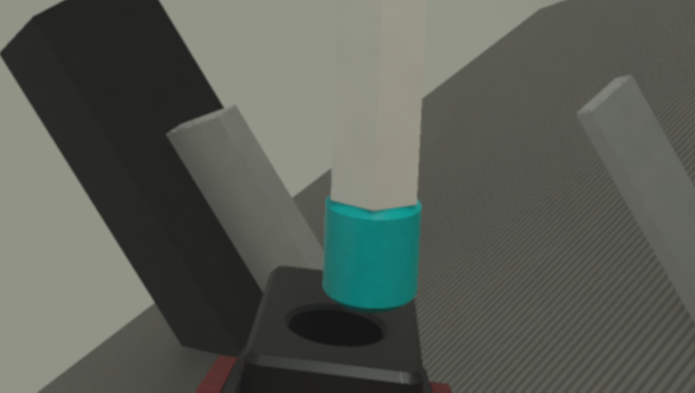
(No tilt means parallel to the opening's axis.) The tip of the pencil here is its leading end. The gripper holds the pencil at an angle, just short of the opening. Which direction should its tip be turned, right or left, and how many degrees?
Left, 3 degrees
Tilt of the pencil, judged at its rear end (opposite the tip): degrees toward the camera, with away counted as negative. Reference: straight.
4°
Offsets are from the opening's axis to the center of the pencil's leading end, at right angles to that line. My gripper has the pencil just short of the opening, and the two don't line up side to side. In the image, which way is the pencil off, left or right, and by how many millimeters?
Right, 3 mm
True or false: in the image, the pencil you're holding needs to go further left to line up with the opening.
True
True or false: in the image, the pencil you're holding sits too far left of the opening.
False
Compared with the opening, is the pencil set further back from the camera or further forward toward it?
Further forward
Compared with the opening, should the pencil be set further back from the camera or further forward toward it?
Further back
